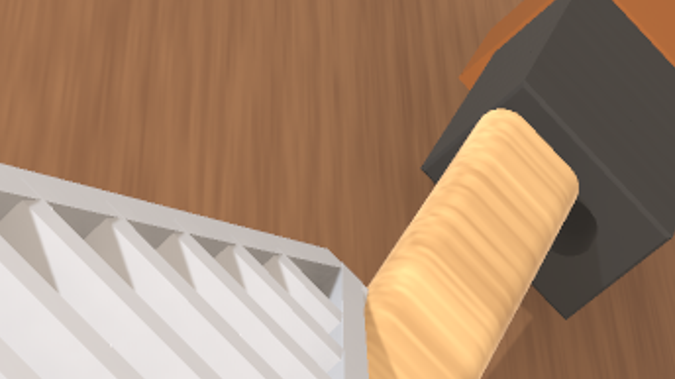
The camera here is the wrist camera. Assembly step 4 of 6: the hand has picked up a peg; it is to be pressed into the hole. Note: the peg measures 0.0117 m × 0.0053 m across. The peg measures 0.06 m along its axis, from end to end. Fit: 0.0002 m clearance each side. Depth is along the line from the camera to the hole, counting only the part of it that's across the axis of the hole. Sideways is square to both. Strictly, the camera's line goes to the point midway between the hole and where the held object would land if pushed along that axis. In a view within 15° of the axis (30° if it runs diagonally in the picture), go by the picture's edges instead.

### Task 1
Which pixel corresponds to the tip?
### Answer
(528, 158)
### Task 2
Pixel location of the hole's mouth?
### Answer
(544, 204)
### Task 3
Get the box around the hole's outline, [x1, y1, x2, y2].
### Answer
[491, 151, 597, 256]
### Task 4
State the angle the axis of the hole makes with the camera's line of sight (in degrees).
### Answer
26 degrees
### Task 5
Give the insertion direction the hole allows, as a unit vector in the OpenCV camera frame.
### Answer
[0.21, -0.36, 0.91]
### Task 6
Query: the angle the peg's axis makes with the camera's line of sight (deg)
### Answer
30 degrees
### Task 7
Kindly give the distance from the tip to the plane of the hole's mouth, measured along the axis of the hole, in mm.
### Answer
3 mm
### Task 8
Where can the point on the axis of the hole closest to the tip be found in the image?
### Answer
(539, 215)
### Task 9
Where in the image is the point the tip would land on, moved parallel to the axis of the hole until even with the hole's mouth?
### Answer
(533, 148)
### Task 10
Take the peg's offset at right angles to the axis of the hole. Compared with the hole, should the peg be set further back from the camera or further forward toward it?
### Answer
Further back
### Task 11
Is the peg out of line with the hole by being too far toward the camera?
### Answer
Yes
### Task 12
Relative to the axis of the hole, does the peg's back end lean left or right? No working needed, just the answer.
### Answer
Left
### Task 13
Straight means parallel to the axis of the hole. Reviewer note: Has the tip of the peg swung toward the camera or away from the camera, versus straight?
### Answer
The tip has swung 5° toward the camera.
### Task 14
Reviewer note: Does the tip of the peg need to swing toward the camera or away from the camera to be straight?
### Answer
The tip needs to swing 5° away from the camera.
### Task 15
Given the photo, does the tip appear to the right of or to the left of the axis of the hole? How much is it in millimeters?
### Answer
Left, 3 mm
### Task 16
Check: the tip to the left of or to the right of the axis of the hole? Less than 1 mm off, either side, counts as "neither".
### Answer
Left
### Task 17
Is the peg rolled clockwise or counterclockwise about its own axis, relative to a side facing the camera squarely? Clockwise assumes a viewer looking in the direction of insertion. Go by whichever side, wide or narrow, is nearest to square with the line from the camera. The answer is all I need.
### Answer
Clockwise
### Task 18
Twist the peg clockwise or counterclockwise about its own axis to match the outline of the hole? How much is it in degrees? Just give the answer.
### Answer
0 degrees
